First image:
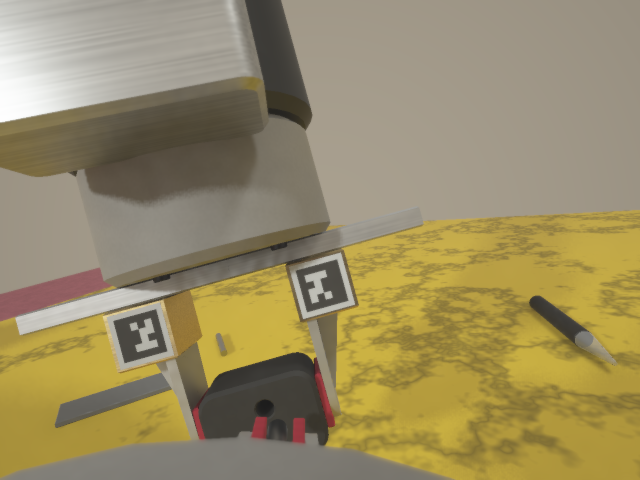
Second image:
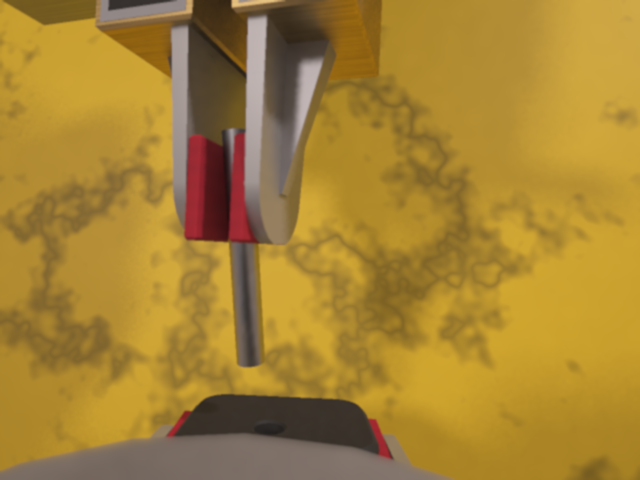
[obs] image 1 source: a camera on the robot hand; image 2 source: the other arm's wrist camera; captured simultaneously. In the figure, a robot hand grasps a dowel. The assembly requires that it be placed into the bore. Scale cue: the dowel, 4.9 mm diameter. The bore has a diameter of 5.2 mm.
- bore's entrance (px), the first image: (264, 409)
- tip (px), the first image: (277, 429)
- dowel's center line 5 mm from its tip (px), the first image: (277, 436)
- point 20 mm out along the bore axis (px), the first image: (256, 451)
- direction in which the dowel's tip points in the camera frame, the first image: [-0.10, 0.15, 0.98]
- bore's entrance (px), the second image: (269, 426)
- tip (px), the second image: (251, 361)
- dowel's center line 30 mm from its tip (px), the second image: (240, 187)
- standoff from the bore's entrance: 10.5 mm
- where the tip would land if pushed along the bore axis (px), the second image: (246, 423)
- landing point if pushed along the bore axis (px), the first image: (279, 409)
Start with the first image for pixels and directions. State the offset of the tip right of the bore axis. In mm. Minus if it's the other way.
4.1
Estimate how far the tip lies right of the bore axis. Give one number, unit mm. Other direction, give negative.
4.1
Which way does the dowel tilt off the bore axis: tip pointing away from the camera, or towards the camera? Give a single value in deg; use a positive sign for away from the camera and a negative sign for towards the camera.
11
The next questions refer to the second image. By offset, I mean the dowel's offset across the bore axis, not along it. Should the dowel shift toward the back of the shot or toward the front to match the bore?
Toward the front
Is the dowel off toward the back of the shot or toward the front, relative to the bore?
Toward the back
